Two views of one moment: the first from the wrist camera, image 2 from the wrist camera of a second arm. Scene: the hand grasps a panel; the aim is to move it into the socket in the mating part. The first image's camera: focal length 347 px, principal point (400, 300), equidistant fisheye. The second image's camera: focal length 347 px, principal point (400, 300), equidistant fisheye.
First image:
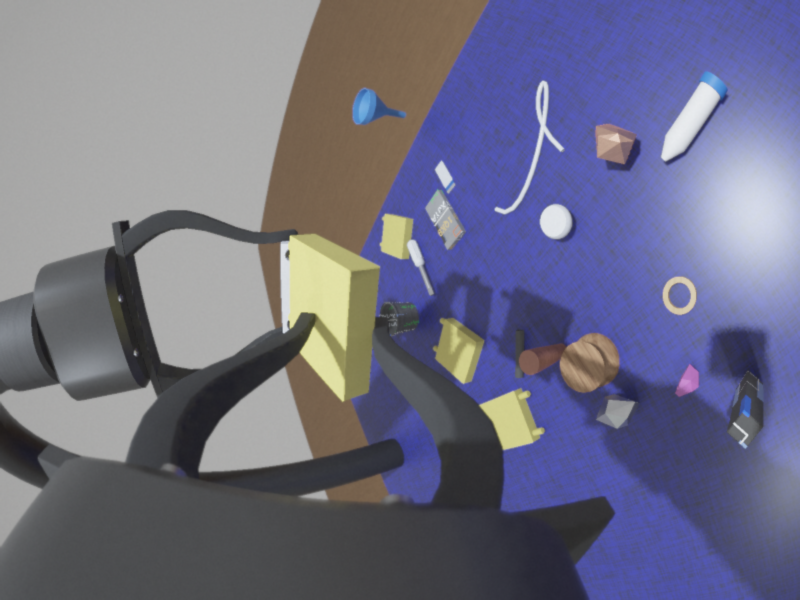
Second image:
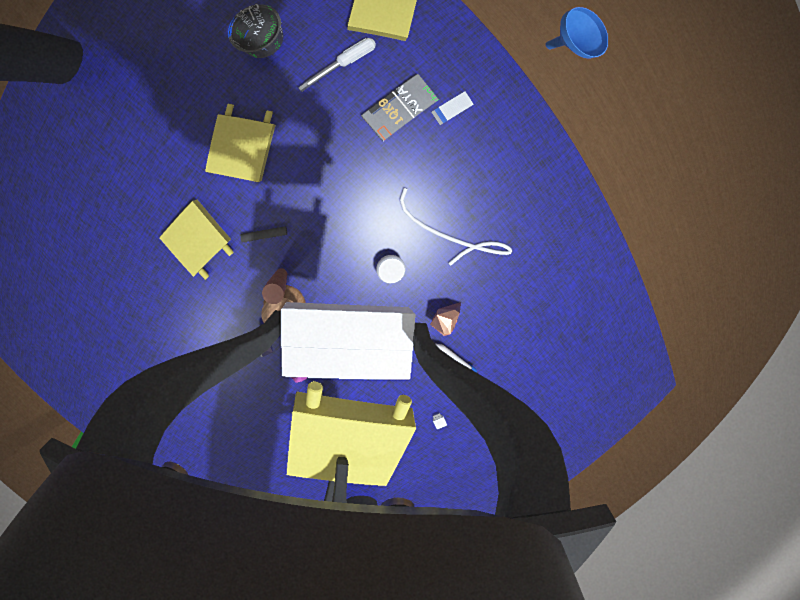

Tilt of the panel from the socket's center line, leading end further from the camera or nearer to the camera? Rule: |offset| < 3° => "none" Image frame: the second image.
nearer
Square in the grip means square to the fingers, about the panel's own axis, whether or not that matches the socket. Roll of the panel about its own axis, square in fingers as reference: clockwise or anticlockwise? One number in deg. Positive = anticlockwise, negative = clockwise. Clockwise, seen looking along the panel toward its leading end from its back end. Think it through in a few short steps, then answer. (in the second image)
Across its leading end, its midline runs from (308, 384) to (411, 399)
Square in the fingers, that would run from (308, 383) to (412, 400)
So it's rolled about 2° clockwise
Answer: -2
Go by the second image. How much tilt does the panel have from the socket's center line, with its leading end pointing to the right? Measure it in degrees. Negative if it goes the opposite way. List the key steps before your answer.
Leading end at (361, 393)
50 mm back along its center line: (343, 452)
If it were straight, that would be at (358, 475)
The difference has a component of 15.6 px to the left
At about 1.83 px/mm, that's 15.6 / 1.83 = 8.5 mm
Its back end leans asin(8.5 / 50) = 10° that way, so its leading end points to the right
Answer: 10
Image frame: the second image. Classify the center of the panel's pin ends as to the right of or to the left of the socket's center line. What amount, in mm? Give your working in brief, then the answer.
Leading end at (361, 393), socket at (346, 372)
Gap along the axis ≈ 10.4 mm
Pushed straight in, it lands at (362, 372)
Its miss has a component of 16.1 px to the right
Scale that way ≈ 2.19 px/mm
Offset = 16.1 / 2.19 = 7.4 mm
Answer: right, 7.4 mm
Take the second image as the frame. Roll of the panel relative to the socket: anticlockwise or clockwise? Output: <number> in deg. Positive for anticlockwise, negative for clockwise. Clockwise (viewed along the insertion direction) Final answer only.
1
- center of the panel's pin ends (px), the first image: (292, 281)
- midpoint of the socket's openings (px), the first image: (292, 290)
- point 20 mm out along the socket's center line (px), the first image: (293, 298)
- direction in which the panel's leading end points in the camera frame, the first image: [-0.62, -0.36, 0.70]
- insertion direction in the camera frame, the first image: [-0.33, -0.25, 0.91]
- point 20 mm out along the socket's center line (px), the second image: (345, 410)
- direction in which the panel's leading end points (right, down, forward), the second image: [0.28, -0.84, -0.47]
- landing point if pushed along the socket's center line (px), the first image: (292, 278)
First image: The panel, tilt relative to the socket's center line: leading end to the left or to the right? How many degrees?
left, 19°
